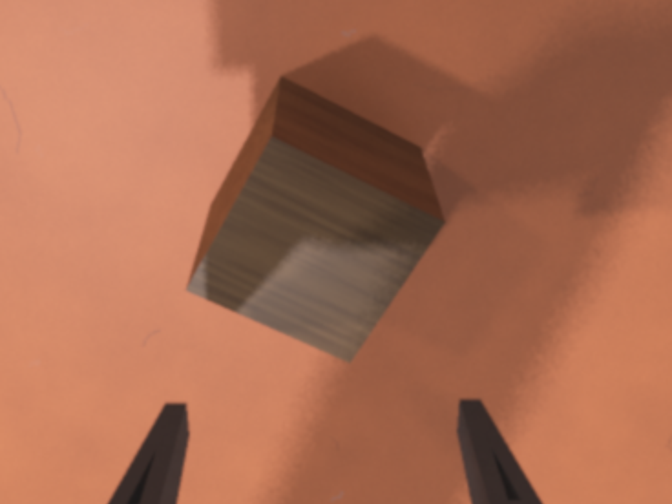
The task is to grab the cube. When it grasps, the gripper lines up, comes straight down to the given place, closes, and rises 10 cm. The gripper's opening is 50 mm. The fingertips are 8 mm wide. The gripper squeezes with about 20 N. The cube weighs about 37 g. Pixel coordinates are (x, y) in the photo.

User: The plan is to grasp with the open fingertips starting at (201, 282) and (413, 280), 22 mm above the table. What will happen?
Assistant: It slips out as the fingers close.
